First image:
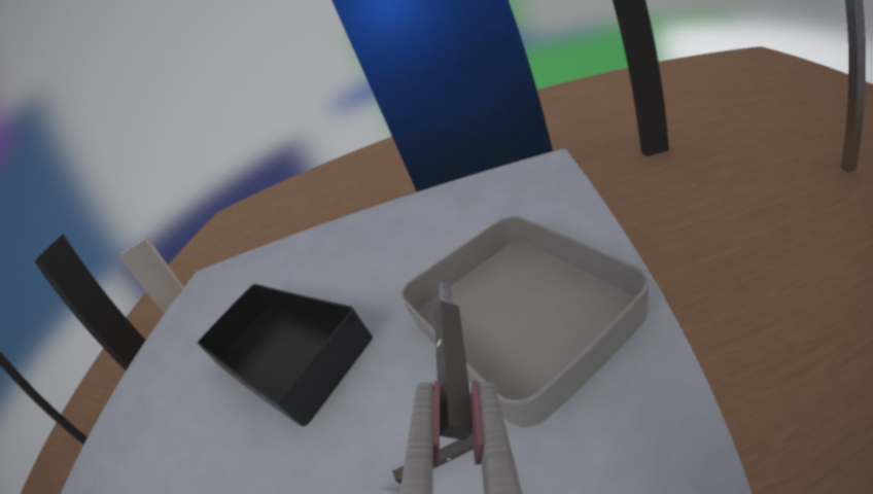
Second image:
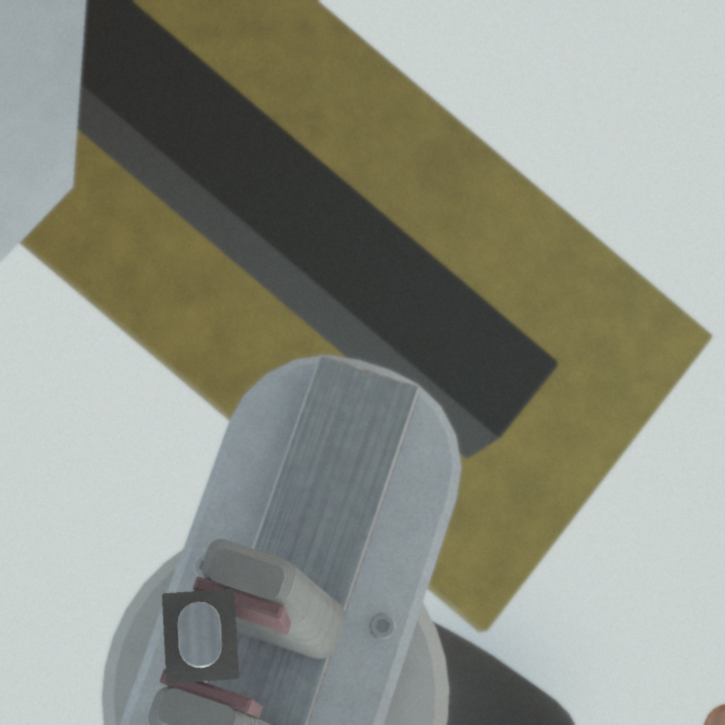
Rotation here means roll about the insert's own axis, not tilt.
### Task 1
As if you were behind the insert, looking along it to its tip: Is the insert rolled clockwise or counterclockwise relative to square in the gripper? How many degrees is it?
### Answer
clockwise, 23°

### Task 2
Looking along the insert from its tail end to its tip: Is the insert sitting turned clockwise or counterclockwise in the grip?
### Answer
clockwise

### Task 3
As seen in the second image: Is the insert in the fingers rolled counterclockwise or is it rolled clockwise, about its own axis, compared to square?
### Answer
counterclockwise

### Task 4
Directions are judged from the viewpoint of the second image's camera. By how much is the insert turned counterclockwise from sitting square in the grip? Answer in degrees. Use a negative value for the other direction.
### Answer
23
